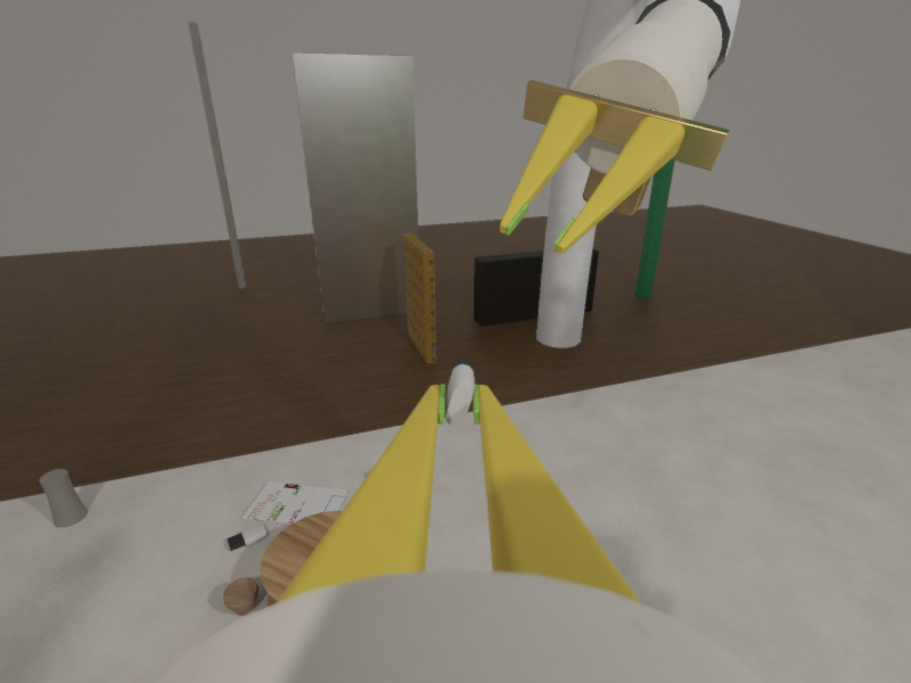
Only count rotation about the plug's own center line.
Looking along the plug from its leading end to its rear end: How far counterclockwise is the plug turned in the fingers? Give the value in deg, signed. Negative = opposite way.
+16
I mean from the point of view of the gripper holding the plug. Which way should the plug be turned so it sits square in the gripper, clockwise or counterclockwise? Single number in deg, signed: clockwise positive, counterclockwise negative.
-16
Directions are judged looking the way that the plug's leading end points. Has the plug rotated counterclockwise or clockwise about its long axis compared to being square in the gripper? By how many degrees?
clockwise, 16°
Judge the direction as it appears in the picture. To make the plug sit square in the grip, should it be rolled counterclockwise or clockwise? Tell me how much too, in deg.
counterclockwise, 16°
